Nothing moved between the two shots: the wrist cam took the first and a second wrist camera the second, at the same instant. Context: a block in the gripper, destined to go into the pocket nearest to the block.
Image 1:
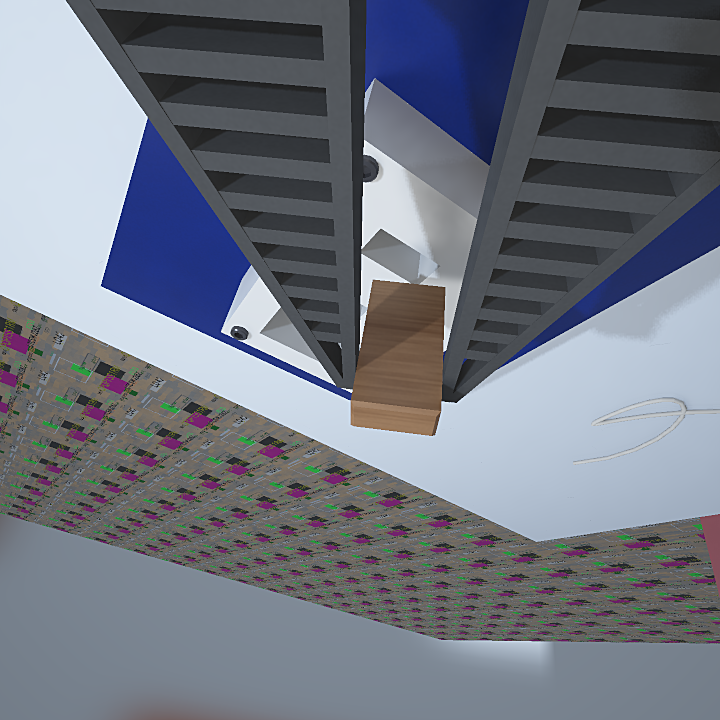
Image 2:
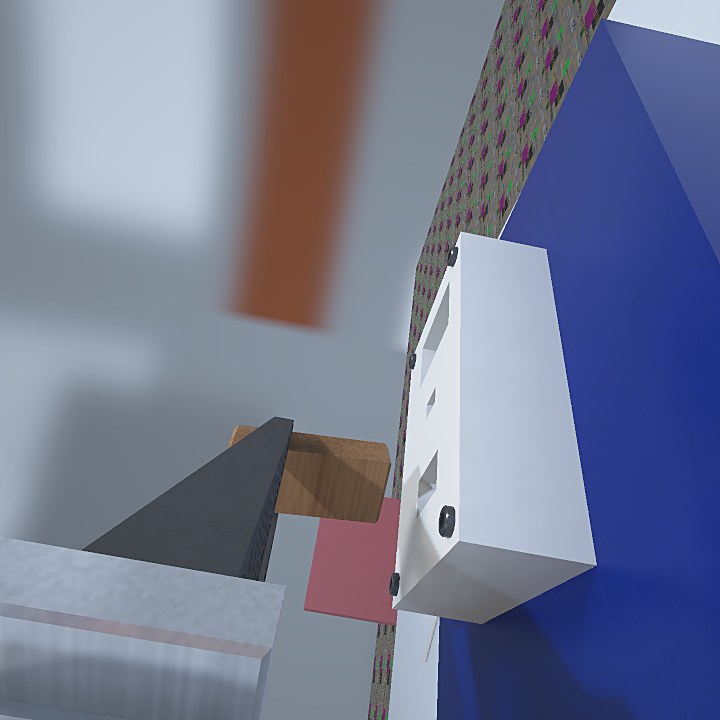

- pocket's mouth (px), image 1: [399, 259]
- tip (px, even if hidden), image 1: [407, 294]
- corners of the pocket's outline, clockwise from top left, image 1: [380, 228], [440, 266], [416, 286], [358, 252]
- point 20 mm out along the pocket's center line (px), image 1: [391, 312]
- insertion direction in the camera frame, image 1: [0.15, -0.81, 0.57]
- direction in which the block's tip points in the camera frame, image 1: [0.13, -0.75, 0.65]
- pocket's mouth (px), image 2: [426, 485]
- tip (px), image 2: [383, 483]
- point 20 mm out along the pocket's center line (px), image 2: [352, 471]
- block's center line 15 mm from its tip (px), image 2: [328, 477]
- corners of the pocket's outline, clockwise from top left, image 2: [437, 449], [436, 489], [416, 518], [418, 481]
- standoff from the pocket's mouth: 11.0 mm
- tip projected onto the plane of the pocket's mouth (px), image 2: [423, 490]
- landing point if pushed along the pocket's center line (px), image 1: [411, 266]

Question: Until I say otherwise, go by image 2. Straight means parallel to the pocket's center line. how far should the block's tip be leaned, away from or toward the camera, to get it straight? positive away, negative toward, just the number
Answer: -4°

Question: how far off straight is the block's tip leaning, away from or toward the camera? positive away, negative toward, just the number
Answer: +4°

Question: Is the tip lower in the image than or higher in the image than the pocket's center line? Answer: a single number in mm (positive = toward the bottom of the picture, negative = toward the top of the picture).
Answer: 1.6

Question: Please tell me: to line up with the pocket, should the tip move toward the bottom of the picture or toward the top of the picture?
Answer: up

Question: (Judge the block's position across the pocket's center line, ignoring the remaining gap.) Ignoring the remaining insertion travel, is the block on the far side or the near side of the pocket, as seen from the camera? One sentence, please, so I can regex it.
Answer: It is on the far side.

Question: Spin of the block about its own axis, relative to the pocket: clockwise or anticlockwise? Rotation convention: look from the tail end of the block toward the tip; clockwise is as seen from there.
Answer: anticlockwise

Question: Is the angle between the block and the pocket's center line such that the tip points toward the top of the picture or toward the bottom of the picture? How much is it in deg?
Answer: 3° up

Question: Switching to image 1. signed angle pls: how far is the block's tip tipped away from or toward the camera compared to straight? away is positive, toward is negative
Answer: +5°

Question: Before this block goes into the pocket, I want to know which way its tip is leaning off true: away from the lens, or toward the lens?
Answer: Away from the lens

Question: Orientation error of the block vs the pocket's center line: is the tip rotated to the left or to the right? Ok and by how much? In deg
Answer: 1° left
